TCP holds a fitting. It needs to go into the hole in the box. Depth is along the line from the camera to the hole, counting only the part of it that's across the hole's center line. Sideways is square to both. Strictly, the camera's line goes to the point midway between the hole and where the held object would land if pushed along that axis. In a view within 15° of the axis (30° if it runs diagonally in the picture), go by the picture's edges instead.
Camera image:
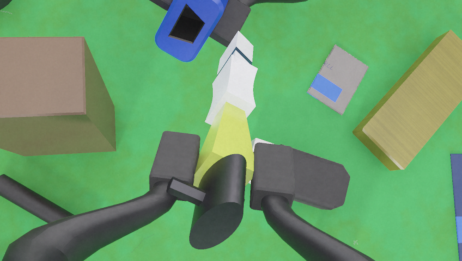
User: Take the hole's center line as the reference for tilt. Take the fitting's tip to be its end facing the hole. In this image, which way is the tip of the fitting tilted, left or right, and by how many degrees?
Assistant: Left, 4 degrees

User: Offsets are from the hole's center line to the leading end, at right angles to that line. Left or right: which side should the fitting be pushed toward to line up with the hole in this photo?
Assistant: left

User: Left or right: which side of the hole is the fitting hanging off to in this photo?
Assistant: right

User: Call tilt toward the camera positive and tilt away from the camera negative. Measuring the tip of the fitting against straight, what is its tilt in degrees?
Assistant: -2°

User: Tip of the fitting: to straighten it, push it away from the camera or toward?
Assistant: Toward
